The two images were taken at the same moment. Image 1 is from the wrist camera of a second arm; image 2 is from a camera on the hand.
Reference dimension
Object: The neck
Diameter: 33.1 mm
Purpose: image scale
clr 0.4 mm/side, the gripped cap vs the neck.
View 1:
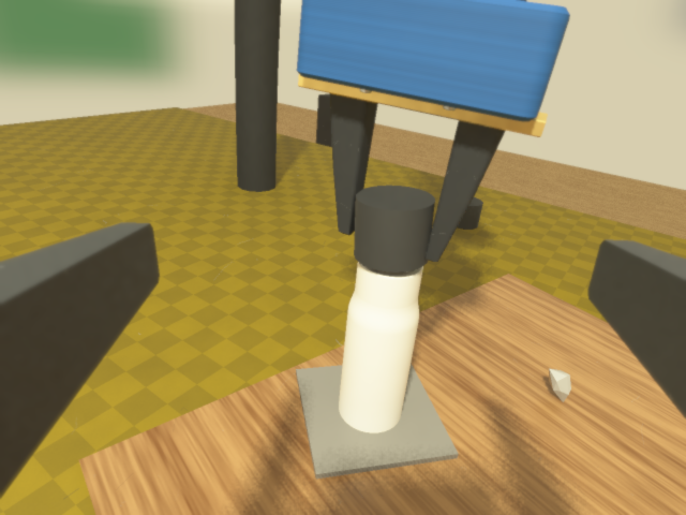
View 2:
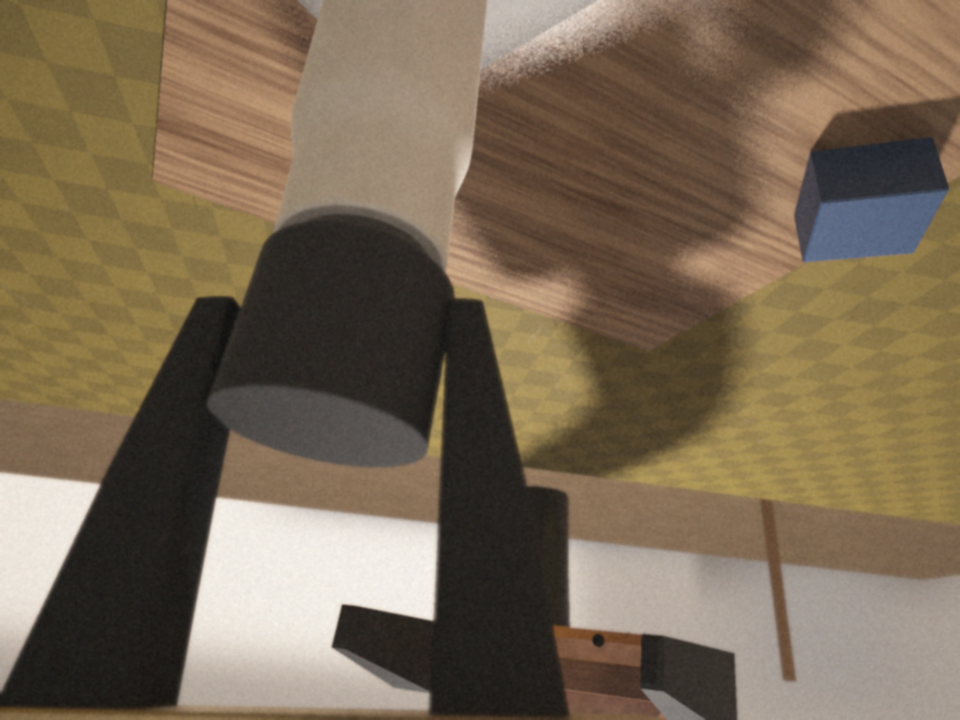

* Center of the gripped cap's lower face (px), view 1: [390, 255]
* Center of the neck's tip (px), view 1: [390, 261]
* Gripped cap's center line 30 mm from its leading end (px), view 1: [395, 197]
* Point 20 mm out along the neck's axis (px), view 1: [395, 225]
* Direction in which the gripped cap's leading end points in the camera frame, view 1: [-0.02, 0.90, 0.44]
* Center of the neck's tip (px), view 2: [360, 260]
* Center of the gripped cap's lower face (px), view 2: [359, 282]
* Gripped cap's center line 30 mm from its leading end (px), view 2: [320, 429]
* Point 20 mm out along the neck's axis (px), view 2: [343, 352]
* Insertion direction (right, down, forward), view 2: [0.07, -0.89, 0.45]
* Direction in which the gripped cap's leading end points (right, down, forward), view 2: [0.14, -0.89, 0.44]
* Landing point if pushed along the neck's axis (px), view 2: [362, 265]
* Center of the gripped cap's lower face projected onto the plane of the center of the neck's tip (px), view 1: [389, 262]
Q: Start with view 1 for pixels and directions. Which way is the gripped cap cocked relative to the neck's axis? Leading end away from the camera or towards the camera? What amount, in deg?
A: Towards, 1 degree
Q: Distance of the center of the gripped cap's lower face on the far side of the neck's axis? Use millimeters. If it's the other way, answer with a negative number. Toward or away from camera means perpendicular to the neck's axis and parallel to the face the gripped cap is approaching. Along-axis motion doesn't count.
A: -2
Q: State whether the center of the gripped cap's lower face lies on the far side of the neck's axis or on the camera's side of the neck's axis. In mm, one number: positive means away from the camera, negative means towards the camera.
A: -2
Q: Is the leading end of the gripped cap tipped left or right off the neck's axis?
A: Right
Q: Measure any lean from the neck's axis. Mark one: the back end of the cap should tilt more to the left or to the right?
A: right
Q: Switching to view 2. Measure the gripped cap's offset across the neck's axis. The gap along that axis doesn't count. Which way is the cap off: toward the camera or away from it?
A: Away from the camera, 2 mm.
